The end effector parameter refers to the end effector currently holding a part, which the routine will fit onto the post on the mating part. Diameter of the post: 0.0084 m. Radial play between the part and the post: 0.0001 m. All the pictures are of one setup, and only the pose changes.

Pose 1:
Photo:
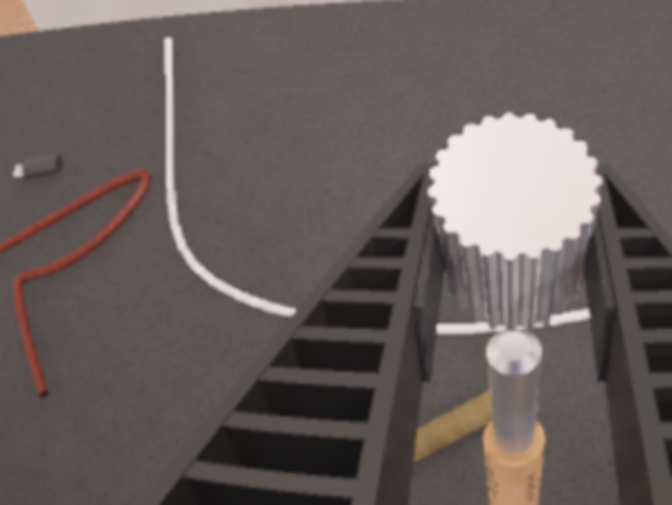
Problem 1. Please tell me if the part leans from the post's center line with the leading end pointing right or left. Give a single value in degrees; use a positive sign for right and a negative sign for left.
0
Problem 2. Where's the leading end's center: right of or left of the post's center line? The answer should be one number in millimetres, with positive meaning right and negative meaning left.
0
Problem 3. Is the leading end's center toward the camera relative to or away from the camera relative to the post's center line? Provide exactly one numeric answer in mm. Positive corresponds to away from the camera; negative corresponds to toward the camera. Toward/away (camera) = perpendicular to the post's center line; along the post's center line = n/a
+3
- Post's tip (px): (514, 346)
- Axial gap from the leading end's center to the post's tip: 17 mm

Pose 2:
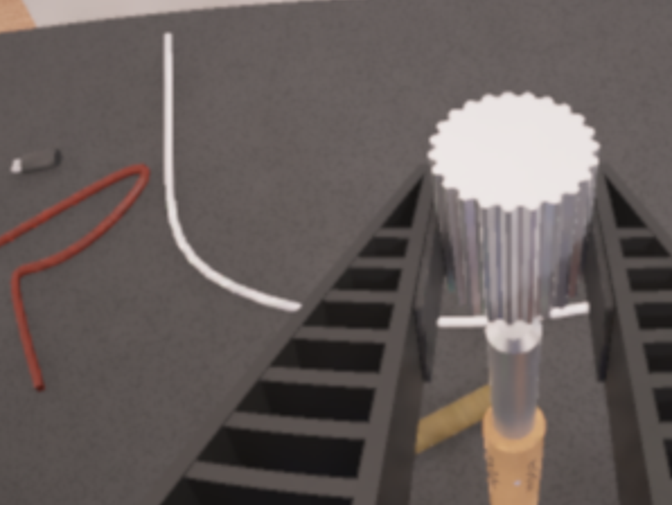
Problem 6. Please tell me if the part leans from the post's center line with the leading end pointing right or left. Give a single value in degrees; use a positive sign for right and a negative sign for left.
0
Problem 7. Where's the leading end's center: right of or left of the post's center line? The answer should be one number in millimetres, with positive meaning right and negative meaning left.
0
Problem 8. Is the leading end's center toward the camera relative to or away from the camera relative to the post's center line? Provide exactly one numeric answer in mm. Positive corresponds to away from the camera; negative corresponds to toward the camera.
0
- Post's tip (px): (513, 324)
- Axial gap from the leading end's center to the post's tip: 15 mm

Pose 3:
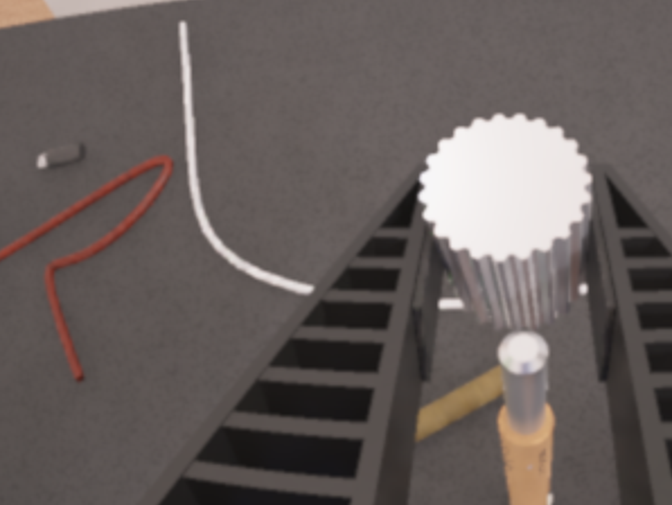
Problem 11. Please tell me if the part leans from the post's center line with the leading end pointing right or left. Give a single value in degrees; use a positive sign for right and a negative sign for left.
+3
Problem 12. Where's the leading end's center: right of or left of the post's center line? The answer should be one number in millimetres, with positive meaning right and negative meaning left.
0
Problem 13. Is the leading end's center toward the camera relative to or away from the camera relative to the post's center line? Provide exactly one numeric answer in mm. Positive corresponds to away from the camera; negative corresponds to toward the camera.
-2
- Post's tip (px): (523, 348)
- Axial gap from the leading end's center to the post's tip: 29 mm

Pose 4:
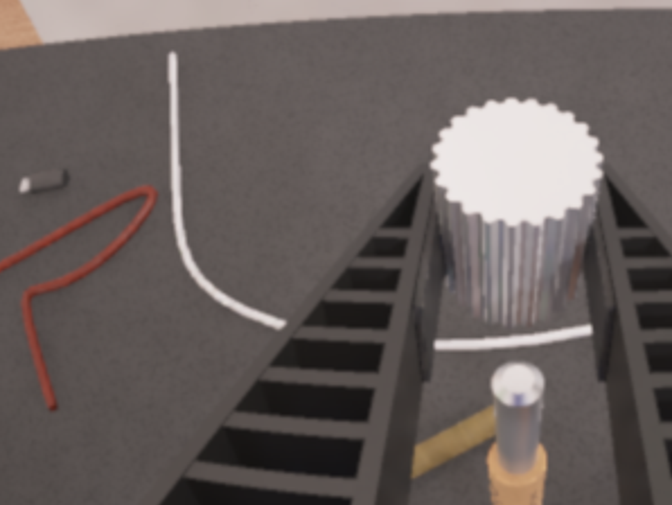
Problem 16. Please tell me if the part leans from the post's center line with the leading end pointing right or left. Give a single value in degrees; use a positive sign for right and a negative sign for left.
-1
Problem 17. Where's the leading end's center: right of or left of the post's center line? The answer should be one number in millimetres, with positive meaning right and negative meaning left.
-1
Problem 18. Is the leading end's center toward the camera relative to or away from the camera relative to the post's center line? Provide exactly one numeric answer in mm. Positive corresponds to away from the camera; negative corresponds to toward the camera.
+3
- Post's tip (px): (518, 378)
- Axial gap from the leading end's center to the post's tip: 27 mm
